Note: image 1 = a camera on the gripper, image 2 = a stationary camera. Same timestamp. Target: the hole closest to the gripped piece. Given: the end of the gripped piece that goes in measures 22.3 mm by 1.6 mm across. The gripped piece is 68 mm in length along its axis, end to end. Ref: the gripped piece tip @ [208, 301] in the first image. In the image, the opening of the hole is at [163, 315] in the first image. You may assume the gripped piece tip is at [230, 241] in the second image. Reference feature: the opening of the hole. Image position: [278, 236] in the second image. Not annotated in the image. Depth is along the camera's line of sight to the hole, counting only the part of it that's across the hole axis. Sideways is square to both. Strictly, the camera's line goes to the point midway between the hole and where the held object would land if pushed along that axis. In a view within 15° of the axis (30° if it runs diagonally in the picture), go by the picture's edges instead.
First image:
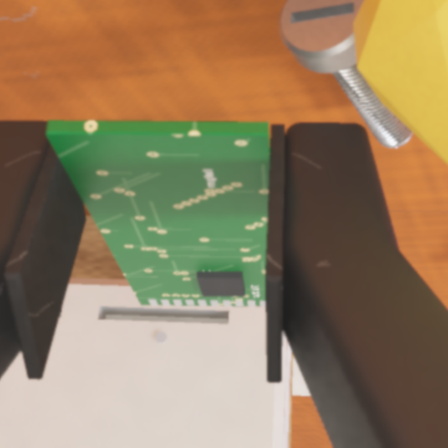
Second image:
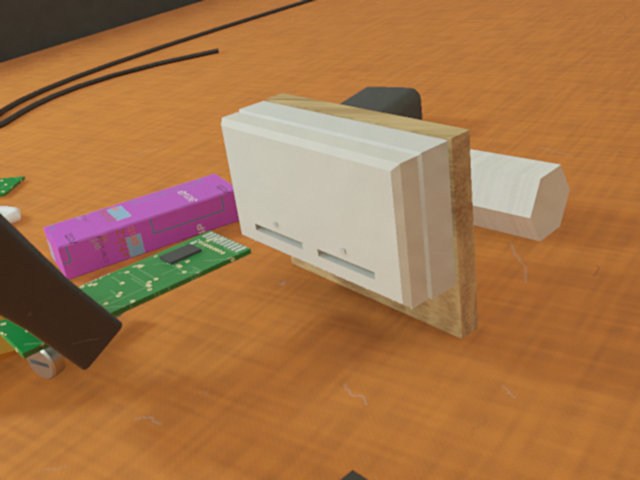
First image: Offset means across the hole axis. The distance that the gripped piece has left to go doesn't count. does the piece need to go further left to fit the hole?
yes
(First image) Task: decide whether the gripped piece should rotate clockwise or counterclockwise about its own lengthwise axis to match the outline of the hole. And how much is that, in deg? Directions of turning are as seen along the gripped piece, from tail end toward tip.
2° clockwise
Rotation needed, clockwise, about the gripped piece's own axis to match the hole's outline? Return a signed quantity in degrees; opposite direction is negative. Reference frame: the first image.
2
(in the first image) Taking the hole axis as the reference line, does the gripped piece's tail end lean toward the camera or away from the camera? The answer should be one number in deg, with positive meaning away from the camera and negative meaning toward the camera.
-1
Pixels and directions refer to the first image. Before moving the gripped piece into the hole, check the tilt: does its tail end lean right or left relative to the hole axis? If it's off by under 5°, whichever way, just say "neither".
neither
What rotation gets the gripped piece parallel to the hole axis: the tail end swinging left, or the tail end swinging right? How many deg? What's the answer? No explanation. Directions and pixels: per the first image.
1° left
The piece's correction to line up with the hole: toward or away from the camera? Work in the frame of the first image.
Away
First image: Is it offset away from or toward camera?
Toward
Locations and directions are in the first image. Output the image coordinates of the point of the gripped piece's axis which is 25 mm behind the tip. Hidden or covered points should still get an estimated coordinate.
[195, 256]
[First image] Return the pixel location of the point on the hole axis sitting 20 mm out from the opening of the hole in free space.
[146, 283]
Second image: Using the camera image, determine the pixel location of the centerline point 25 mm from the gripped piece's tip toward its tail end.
[157, 274]
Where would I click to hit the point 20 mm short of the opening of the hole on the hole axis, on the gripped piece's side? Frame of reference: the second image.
[223, 262]
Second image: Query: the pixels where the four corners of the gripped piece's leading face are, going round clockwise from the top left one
[210, 230], [251, 248], [252, 253], [211, 235]
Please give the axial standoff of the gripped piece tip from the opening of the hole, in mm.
11.2
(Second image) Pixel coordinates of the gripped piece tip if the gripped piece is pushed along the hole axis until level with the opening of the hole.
[260, 227]
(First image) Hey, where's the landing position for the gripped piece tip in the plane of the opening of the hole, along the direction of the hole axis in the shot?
[214, 318]
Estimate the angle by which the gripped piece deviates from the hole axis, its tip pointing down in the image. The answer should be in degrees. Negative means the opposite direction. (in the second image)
1
